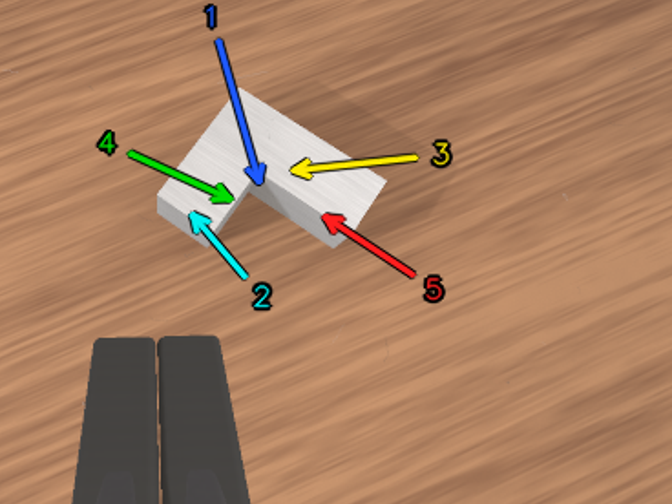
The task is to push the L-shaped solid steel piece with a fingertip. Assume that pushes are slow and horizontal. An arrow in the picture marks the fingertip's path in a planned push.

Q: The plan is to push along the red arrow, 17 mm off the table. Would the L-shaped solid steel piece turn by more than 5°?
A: No.
